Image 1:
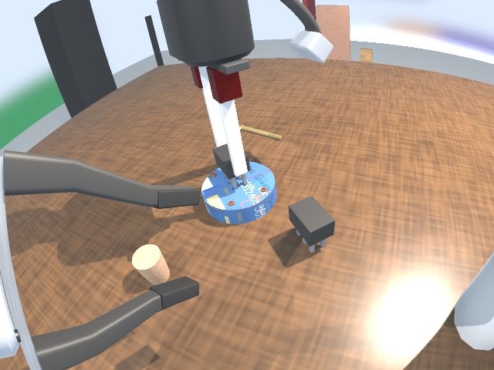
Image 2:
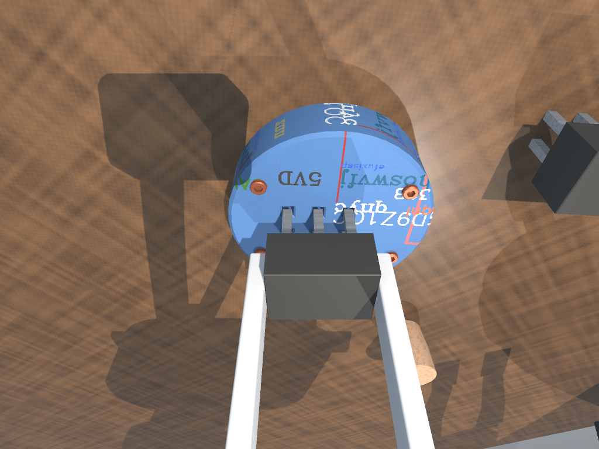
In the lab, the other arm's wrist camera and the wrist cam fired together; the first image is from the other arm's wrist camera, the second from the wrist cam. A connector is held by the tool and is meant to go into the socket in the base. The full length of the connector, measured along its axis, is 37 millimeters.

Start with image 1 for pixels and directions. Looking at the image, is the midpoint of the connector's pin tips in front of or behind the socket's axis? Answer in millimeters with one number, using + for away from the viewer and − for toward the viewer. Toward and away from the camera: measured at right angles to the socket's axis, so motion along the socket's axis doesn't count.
-0.1
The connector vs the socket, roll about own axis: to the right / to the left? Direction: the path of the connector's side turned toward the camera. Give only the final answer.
right
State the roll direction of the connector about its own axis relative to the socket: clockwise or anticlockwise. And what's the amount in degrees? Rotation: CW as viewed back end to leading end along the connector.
anticlockwise, 2°
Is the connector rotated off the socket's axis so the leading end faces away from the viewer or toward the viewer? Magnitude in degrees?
0°
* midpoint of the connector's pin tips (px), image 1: (235, 179)
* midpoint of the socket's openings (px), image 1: (235, 179)
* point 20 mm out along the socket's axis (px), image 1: (232, 165)
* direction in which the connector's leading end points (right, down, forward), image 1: [0.14, 0.75, 0.64]
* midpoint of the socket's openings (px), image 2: (317, 223)
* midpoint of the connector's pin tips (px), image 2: (317, 223)
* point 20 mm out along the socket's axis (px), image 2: (318, 260)
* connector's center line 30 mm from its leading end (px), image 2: (320, 282)
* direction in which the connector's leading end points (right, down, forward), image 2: [0.00, -0.68, 0.73]
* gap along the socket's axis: 0.1 mm
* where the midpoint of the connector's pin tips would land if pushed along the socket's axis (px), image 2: (317, 223)
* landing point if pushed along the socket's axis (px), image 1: (235, 179)
